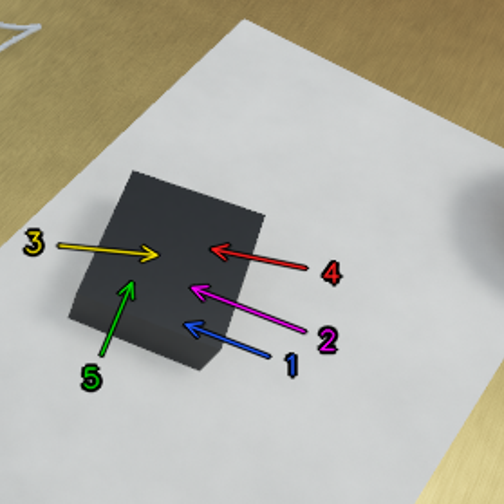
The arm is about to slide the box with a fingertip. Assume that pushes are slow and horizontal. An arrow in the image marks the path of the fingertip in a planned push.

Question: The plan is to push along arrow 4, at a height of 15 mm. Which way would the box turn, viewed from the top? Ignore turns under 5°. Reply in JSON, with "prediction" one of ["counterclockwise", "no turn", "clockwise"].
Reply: {"prediction": "counterclockwise"}
